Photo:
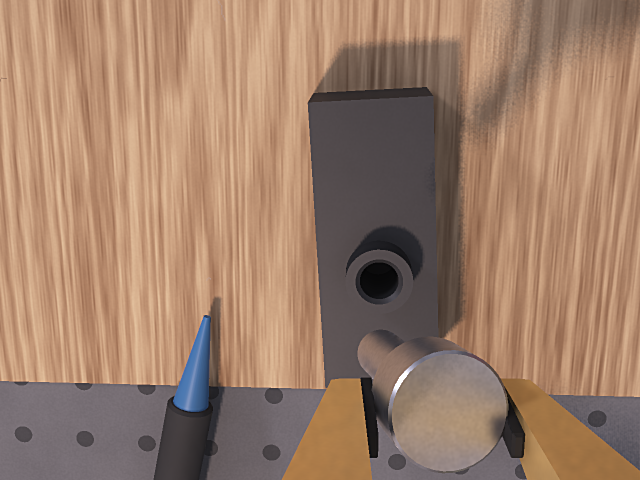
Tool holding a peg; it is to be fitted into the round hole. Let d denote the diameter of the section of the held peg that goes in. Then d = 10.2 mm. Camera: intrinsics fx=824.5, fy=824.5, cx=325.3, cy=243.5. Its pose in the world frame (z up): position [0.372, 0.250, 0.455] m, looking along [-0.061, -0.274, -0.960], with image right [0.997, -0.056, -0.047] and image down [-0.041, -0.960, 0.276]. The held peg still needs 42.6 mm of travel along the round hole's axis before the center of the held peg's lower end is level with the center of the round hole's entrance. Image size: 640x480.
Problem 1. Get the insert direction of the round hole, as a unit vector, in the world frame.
[0.00, 0.00, -1.00]

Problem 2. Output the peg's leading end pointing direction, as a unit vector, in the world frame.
[-0.22, -0.20, -0.96]

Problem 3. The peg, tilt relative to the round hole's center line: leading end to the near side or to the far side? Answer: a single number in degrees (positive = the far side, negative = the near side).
12

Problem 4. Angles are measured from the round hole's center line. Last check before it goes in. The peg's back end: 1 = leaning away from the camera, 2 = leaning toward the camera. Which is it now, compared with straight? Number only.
2

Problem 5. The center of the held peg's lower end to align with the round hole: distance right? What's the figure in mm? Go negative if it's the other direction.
0.7

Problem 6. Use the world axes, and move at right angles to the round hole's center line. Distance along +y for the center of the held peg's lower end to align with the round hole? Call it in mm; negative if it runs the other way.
1.7

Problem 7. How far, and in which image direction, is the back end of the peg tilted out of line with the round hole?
12° to the right

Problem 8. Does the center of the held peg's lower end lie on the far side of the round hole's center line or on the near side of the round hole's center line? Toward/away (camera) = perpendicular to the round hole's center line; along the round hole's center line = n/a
Far side

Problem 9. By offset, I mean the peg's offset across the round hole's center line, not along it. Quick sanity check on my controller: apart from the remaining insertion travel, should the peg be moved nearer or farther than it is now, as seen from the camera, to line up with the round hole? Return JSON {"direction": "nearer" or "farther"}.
{"direction": "nearer"}

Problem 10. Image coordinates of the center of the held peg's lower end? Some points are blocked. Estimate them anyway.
(379, 351)

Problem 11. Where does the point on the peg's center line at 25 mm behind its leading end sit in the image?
(408, 377)

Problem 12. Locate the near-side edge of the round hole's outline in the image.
(378, 263)

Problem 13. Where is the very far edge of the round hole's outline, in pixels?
(380, 300)

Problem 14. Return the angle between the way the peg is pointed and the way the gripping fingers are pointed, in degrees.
15

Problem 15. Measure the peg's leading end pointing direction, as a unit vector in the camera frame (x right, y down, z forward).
[-0.16, -0.06, 0.99]

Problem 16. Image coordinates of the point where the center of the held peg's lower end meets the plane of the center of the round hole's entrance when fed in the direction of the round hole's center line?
(376, 288)

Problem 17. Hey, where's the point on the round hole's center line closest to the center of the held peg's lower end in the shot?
(382, 344)

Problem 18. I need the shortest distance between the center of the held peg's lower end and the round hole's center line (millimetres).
1.9
